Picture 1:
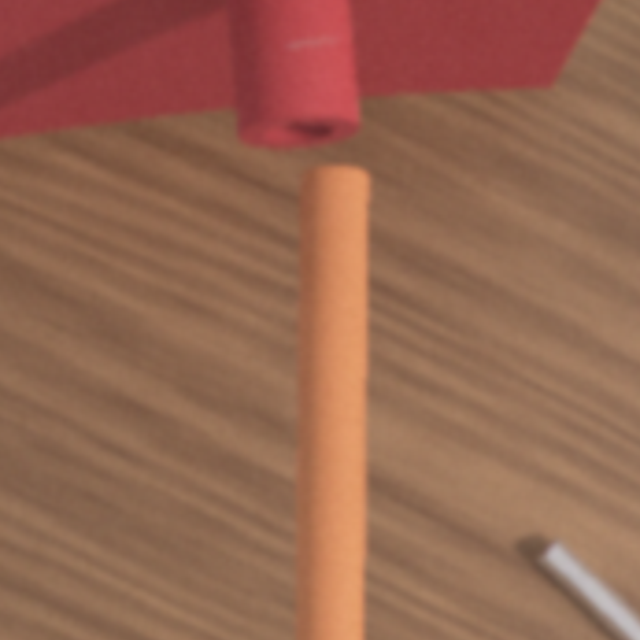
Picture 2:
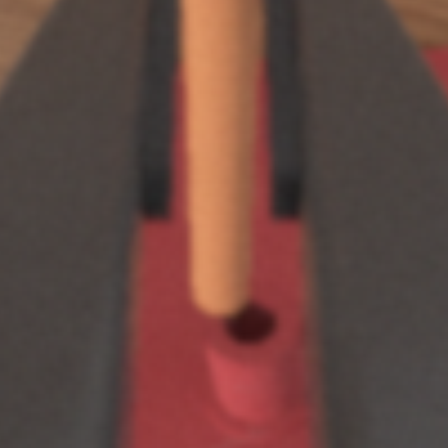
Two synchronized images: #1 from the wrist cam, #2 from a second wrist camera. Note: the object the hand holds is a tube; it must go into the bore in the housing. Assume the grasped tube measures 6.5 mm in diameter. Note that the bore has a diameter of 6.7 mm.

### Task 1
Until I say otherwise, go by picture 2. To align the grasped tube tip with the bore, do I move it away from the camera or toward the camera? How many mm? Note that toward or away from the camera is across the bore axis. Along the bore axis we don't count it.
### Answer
toward, 3 mm
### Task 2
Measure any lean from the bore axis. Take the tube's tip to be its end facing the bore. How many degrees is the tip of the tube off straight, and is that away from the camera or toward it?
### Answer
4°, away from the camera
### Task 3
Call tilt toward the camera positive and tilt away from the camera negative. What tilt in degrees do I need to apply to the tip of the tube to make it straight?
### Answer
+4°
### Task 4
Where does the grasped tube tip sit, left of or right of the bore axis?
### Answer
left
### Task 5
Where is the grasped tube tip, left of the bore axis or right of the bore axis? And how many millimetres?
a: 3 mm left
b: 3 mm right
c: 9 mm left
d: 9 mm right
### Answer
a
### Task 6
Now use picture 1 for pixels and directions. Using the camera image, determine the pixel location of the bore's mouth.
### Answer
(298, 133)
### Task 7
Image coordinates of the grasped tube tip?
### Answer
(334, 175)
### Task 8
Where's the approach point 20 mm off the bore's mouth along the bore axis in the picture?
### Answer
(316, 331)
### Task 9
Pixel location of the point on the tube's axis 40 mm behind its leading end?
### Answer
(329, 577)
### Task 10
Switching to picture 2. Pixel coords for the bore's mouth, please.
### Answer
(250, 320)
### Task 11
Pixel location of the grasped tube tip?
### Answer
(221, 289)
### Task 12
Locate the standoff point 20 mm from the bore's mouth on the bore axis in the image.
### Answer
(235, 239)
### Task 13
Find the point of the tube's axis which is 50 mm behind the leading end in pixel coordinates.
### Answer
(221, 61)
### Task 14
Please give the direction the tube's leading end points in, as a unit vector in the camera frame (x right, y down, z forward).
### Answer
[-0.02, 0.66, 0.75]
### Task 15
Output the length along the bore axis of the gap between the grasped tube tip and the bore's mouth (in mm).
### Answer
4 mm
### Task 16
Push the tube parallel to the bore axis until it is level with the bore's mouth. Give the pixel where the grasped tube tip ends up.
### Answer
(224, 305)
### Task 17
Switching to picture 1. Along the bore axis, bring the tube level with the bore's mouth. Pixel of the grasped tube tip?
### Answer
(330, 136)
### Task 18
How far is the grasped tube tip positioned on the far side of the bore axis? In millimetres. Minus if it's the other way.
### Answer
2
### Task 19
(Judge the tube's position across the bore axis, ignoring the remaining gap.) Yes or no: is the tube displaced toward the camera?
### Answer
No
